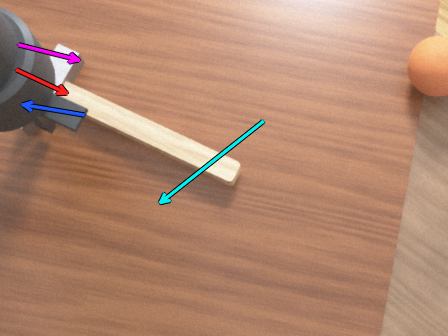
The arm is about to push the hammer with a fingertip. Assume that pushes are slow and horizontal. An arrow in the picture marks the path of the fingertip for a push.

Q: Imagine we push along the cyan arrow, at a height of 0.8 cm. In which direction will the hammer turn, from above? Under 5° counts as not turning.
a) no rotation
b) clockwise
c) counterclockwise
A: b
